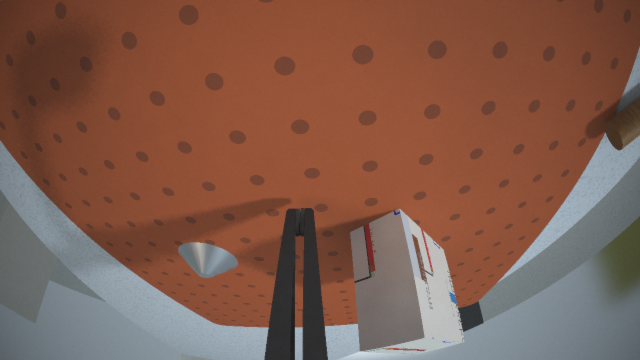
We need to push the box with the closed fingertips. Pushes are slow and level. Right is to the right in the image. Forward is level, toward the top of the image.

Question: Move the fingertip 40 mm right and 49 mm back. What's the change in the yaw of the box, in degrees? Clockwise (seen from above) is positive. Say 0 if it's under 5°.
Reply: -21
